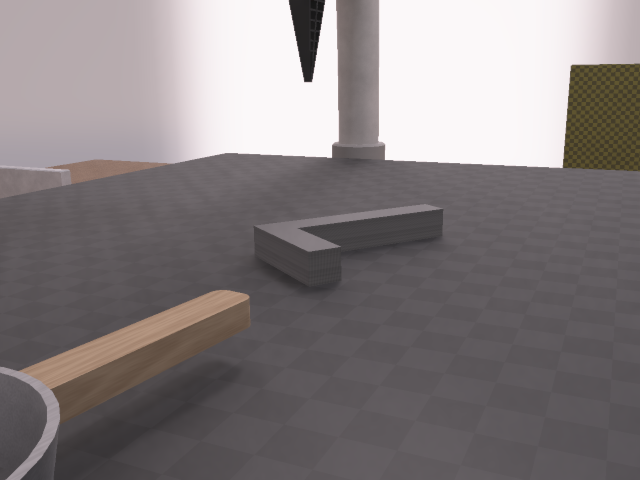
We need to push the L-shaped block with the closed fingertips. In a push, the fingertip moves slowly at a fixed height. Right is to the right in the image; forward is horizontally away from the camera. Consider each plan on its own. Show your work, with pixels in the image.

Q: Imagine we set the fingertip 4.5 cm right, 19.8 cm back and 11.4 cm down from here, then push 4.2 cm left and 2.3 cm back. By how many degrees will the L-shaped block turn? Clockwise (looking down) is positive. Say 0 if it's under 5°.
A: Center of mass: (340, 237)
Path: (371, 257) to (308, 267)
Looking along the push, its line passes 5.8 cm left of the center of mass.
Pushing on the left turns it clockwise.
Answer: 15

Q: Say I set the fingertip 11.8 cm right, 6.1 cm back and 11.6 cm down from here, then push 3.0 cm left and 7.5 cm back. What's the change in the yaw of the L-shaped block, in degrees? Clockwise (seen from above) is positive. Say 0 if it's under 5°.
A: Center of mass: (340, 237)
Path: (442, 217) to (420, 237)
Looking along the push, its line passes 5.5 cm left of the center of mass.
Pushing on the left turns it clockwise.
Answer: 18

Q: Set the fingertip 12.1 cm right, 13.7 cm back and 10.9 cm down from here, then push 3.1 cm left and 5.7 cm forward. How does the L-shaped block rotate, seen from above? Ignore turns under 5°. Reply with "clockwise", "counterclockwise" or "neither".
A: Center of mass: (340, 237)
Path: (465, 229) to (414, 214)
Looking along the push, its line passes 8.6 cm right of the center of mass.
Pushing on the right turns it counterclockwise.
Answer: counterclockwise

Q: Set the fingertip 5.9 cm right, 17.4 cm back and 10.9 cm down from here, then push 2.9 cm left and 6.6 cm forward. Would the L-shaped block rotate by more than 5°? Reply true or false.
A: Center of mass: (340, 237)
Path: (388, 241) to (344, 221)
Looking along the push, its line passes 1.8 cm right of the center of mass.
Pushing on the right turns it counterclockwise.
Answer: true

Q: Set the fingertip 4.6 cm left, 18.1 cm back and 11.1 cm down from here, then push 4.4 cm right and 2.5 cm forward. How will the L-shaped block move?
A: Center of mass: (340, 237)
Path: (241, 247) to (304, 238)
Looking along the push, its line passes 0.1 cm left of the center of mass.
That leaves almost no lever to turn it.
Answer: It slides along with almost no turn.
